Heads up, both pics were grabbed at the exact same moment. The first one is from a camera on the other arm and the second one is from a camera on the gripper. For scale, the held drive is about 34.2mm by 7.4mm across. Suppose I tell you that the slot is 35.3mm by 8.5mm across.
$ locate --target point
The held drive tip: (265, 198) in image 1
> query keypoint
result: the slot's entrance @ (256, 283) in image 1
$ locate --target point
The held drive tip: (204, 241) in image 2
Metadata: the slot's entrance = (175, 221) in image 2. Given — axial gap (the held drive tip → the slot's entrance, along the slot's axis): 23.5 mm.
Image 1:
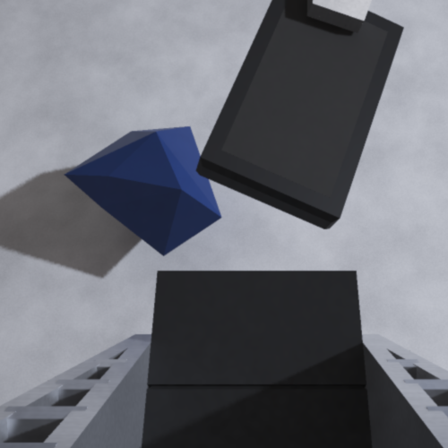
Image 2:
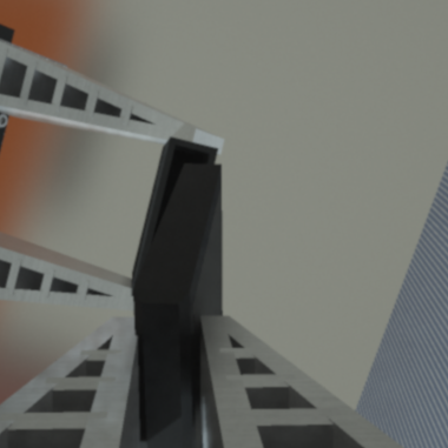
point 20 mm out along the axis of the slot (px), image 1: (256, 198)
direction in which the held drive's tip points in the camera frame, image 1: [-0.34, 0.86, -0.38]
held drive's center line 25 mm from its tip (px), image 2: (191, 294)
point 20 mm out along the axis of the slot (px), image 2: (180, 226)
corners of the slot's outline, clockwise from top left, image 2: (175, 144), (210, 153), (174, 299), (139, 291)
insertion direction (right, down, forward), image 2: [-0.07, 0.01, 1.00]
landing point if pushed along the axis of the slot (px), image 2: (195, 235)
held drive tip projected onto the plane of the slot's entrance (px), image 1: (265, 294)

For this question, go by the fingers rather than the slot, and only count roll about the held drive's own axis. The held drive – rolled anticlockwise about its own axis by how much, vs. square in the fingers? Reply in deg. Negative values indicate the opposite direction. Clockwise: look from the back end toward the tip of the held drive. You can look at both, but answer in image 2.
1

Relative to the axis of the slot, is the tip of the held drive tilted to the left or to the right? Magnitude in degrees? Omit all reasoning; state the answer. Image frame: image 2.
10° right

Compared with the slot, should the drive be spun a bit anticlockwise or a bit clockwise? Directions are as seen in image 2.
clockwise

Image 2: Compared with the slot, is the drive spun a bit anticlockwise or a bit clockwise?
anticlockwise

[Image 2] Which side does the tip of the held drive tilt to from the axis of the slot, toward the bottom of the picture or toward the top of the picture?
up

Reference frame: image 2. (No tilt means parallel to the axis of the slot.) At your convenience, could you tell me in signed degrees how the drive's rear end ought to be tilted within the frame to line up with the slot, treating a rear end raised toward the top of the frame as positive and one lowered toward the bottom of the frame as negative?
+18°

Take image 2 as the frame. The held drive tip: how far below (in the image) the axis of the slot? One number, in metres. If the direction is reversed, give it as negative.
0.0031

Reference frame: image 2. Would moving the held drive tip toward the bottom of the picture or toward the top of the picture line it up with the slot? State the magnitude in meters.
0.0031 m up

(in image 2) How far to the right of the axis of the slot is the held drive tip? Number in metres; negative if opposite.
0.0048

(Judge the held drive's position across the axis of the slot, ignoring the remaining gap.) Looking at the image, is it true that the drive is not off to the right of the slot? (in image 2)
No

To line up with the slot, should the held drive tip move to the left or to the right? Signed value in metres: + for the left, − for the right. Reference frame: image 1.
0.0018

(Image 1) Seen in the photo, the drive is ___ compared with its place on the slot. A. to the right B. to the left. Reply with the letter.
A

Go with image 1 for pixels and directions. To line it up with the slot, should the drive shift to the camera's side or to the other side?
the camera's side
